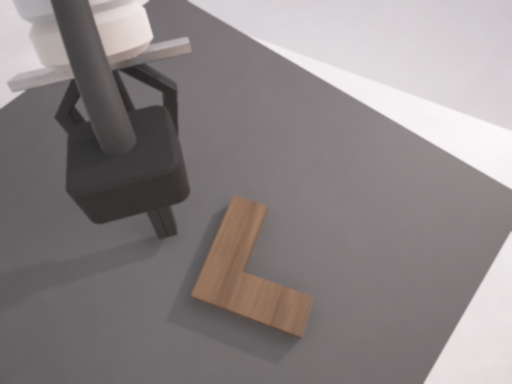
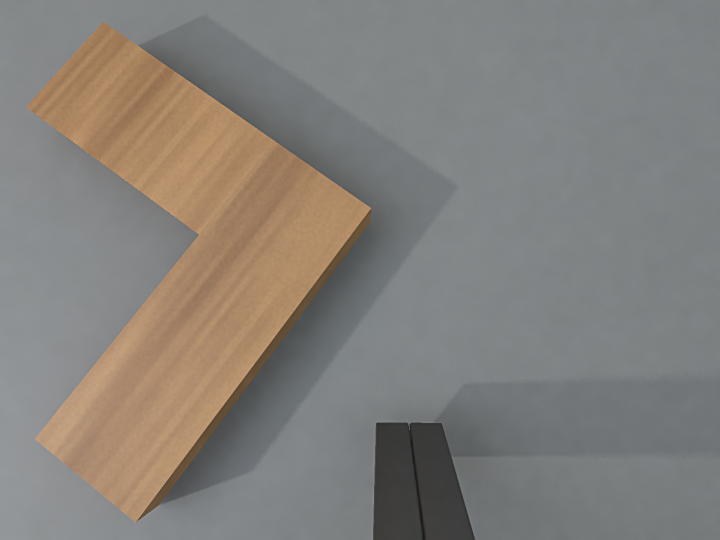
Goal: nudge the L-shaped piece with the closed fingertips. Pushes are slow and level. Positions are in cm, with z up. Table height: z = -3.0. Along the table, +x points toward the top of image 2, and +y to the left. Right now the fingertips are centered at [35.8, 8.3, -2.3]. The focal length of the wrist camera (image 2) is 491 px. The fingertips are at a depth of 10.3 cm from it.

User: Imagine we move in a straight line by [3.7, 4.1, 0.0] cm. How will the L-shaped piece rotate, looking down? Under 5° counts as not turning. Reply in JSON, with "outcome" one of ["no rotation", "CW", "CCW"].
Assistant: {"outcome": "no rotation"}
